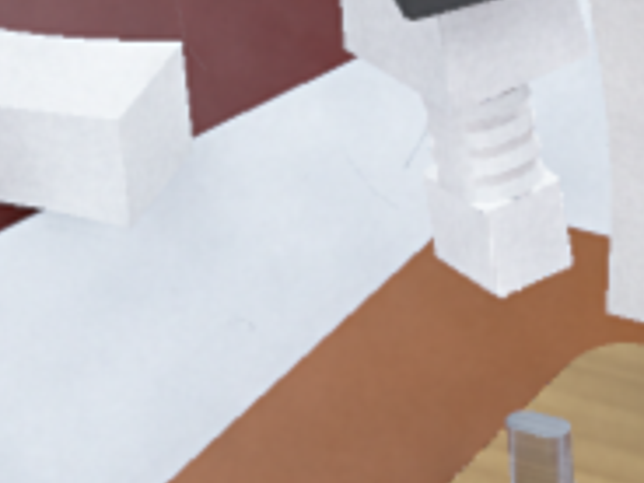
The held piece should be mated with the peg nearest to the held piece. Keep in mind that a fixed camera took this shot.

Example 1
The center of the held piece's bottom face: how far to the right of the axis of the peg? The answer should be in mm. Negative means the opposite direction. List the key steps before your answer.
Lower end at [504, 261], peg at [538, 424]
Gap along the axis ≈ 19.0 mm
Pushed straight on, it lands at [517, 424]
Its miss has a component of 20.8 px to the left
Scale that way ≈ 10.2 px/mm
Offset = 20.8 / 10.2 = 2.0 mm
Answer: -2.0
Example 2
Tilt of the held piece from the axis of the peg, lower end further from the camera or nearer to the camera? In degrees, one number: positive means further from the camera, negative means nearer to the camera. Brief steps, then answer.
Lower end at [504, 261]
20 mm back along its center line: [473, 81]
If it were straight, that would be at [490, 83]
The difference has a component of 5.0 px further from the camera
At about 5.22 px/mm, that's 5.0 / 5.22 = 1.0 mm
Its top leans asin(1.0 / 20) = 3° that way, so its lower end points nearer to the camera
Answer: -3
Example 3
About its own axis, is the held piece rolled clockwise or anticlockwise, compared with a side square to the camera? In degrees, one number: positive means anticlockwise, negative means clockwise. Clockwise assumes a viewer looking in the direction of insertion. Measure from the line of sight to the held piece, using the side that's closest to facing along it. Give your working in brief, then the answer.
Across its lower end, its midline runs from [466, 278] to [542, 244]
Square to the camera, that would run from [460, 269] to [548, 253]
So it's rolled about 28° anticlockwise
Answer: 28
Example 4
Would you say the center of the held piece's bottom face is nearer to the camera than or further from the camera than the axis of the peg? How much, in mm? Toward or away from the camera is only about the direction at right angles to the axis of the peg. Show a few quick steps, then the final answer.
Lower end at [504, 261], peg at [538, 424]
Gap along the axis ≈ 19.0 mm
Pushed straight on, it lands at [517, 424]
Its miss has a component of 1.8 px further from the camera
Scale that way ≈ 5.58 px/mm
Offset = 1.8 / 5.58 = 0.3 mm
Answer: 0.3 mm further
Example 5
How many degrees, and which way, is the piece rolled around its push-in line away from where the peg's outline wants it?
27° clockwise.
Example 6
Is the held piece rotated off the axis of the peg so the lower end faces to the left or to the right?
Right
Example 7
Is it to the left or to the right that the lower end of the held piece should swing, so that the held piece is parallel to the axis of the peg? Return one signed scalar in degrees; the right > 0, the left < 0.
-5
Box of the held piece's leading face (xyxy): [434, 224, 575, 299]
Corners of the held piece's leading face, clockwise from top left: [434, 257], [509, 224], [575, 265], [500, 299]
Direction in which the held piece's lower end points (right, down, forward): [0.09, 0.89, 0.45]
